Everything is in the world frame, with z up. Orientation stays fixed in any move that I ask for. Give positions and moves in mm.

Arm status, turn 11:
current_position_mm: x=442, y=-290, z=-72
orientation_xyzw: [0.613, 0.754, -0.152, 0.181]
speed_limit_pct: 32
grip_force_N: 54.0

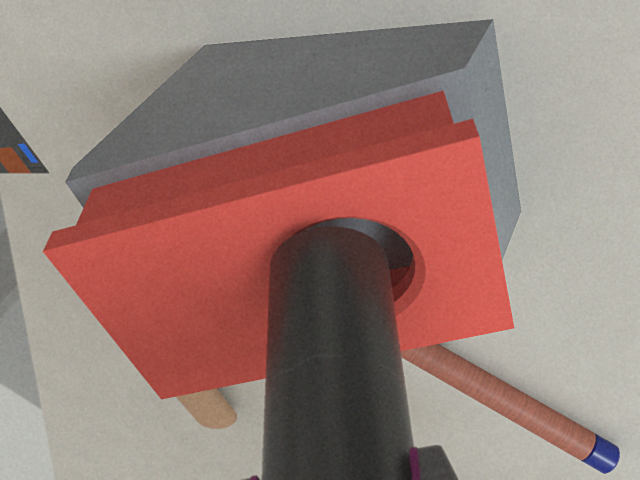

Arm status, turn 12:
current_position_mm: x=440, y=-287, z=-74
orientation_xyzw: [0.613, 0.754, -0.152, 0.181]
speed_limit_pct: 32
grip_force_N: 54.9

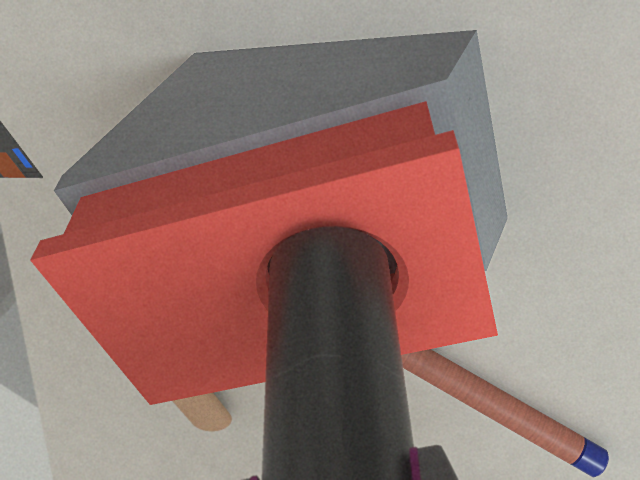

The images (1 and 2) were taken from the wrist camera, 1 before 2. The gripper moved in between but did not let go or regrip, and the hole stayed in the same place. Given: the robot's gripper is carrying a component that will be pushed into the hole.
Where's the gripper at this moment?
x=440, y=-287, z=-74
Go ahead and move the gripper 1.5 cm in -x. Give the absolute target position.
x=425, y=-287, z=-74
